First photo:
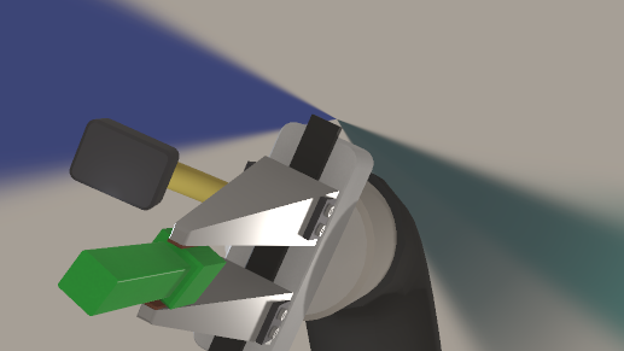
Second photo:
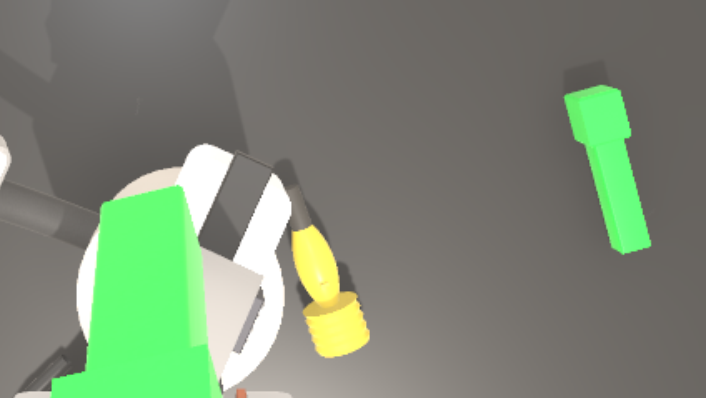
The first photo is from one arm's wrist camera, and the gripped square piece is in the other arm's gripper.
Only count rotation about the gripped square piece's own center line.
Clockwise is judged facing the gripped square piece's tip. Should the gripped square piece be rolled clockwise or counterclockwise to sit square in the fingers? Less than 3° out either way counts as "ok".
counterclockwise

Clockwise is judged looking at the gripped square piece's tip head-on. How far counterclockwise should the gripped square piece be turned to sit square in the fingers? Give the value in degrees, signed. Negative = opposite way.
15

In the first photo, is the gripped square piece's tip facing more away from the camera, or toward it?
toward

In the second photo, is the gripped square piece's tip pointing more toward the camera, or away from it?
away
